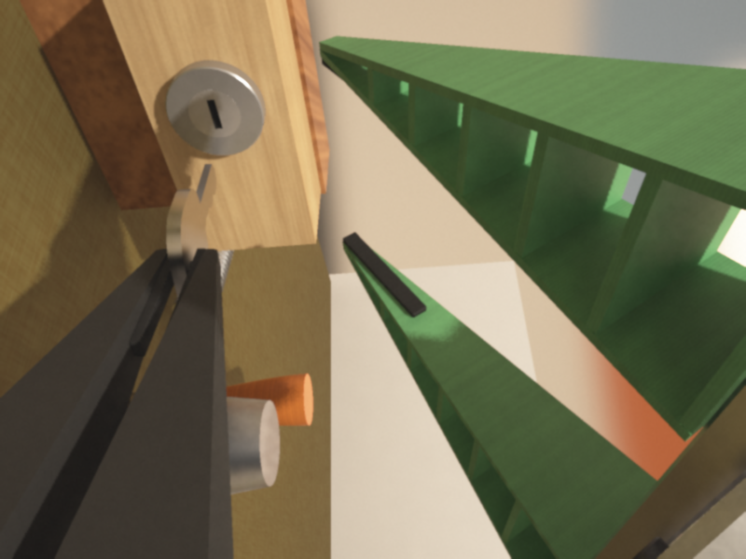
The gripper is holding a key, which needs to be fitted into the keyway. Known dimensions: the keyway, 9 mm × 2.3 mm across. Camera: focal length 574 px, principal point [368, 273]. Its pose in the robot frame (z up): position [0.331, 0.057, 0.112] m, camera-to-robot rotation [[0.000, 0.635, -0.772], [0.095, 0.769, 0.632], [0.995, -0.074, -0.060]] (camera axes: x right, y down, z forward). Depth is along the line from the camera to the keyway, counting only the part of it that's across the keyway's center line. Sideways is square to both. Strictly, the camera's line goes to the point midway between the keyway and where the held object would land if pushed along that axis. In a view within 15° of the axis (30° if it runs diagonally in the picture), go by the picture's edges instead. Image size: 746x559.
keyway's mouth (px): [214, 114]
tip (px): [211, 173]
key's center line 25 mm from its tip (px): [200, 213]
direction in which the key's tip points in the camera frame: [-0.10, -0.57, 0.81]
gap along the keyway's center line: 4.0 mm
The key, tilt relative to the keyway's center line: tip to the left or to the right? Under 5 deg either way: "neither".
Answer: neither
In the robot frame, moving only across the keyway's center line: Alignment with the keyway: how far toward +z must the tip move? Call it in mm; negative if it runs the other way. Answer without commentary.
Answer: 4.9
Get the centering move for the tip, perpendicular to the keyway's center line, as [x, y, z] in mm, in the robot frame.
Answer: [1.1, -16.8, 4.9]
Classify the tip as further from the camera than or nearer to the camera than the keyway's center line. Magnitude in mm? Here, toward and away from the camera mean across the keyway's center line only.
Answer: 16.9 mm further
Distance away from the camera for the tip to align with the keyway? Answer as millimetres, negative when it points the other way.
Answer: -16.9
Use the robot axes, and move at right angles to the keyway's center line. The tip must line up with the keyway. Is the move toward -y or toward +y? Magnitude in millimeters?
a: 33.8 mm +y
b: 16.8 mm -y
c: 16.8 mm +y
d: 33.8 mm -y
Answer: b
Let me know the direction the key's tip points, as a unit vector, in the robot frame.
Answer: [-0.99, 0.07, -0.11]
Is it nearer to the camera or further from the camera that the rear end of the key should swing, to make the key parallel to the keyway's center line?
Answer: further
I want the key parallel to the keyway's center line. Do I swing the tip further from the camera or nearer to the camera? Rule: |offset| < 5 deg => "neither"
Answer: nearer
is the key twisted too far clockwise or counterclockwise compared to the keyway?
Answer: clockwise
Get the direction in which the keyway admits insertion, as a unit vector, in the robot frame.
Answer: [-1.00, -0.07, 0.00]
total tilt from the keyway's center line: 10 deg
